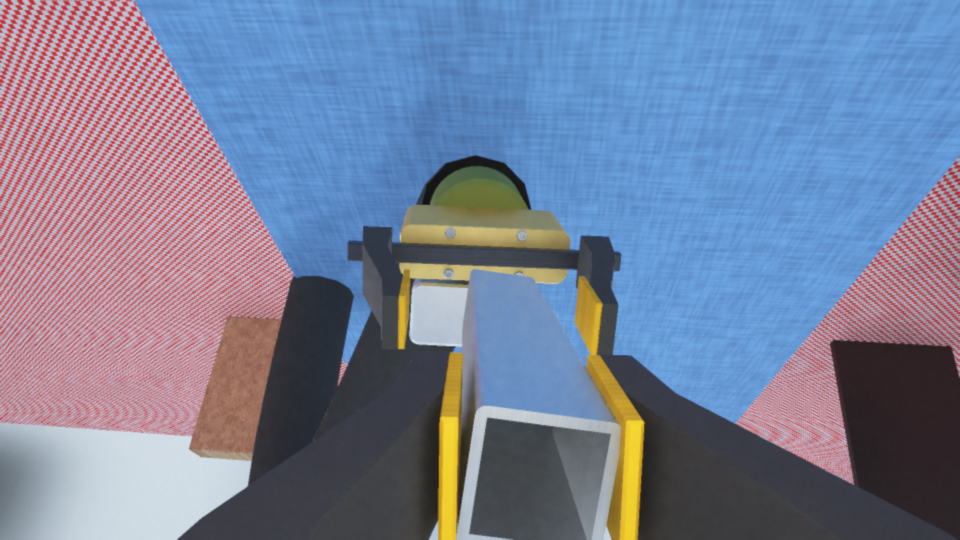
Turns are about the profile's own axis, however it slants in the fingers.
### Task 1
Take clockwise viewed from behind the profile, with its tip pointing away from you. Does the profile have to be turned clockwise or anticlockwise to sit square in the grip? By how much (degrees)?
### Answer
7° anticlockwise
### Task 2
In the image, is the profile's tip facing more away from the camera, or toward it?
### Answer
away
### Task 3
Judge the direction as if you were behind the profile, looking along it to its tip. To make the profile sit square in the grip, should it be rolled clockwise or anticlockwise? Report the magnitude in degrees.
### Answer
7° anticlockwise
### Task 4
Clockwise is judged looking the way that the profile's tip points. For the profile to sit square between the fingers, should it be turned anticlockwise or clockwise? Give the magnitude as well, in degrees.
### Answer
7° anticlockwise
